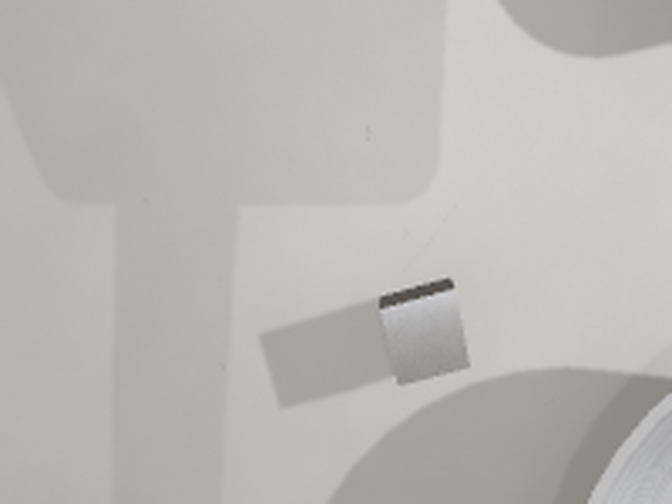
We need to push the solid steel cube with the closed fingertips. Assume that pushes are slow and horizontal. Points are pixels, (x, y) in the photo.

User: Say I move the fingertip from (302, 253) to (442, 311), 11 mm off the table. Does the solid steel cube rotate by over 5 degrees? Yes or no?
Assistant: Yes
